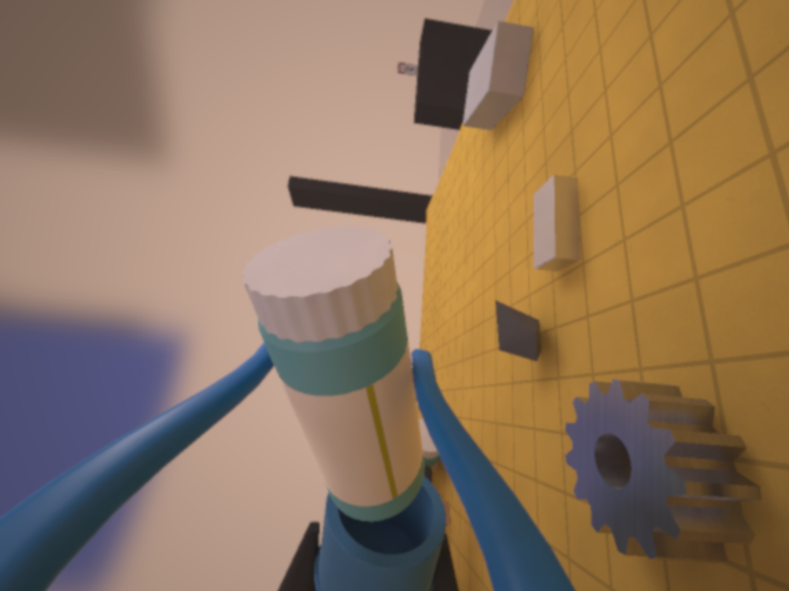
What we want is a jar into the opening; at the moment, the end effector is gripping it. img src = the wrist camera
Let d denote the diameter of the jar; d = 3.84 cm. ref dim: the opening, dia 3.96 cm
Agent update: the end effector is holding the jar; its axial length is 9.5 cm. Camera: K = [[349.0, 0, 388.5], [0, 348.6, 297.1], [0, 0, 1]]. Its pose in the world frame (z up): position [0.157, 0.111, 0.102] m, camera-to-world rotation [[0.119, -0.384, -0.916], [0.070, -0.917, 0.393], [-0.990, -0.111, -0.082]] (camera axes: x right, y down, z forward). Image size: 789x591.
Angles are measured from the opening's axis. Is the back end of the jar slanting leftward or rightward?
It slants leftward.
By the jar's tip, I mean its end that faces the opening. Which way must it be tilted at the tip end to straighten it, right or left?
left
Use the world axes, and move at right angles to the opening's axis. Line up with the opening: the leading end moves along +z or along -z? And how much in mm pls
-z, 6.4 mm
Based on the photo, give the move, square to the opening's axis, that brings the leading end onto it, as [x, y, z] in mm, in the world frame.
[0.9, -1.0, -6.4]
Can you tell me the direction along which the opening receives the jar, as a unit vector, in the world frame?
[-0.67, -0.74, 0.01]
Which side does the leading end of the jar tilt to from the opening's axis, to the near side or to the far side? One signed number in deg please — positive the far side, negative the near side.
+17
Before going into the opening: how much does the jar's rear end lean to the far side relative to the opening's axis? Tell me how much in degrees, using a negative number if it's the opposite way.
-17
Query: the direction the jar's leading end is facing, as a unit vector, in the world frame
[-0.80, -0.53, -0.26]
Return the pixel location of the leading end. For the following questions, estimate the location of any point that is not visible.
[376, 470]
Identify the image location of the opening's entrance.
[386, 504]
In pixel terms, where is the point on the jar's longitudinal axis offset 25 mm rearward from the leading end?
[365, 431]
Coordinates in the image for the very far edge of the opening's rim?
[392, 467]
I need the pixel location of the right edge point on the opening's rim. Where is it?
[434, 515]
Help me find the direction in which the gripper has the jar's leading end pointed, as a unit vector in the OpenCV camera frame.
[0.13, 0.83, 0.55]
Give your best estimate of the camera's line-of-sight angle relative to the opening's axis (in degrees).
41°
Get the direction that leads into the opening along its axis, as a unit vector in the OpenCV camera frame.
[-0.15, 0.94, 0.32]
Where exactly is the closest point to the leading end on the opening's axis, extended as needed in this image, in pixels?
[392, 474]
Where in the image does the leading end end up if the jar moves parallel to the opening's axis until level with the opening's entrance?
[370, 500]
